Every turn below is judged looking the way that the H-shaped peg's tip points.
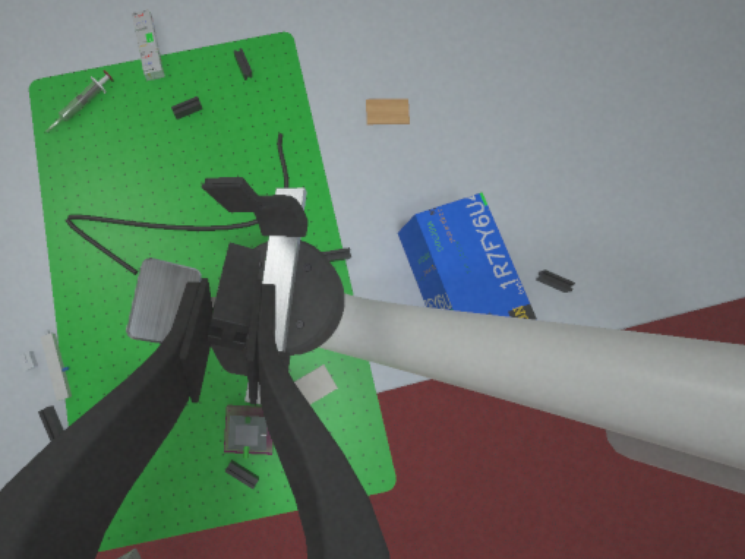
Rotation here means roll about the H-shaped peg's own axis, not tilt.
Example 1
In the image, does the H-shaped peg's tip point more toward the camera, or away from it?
Away
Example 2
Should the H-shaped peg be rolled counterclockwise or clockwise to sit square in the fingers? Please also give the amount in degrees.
Counterclockwise, 16.7 degrees
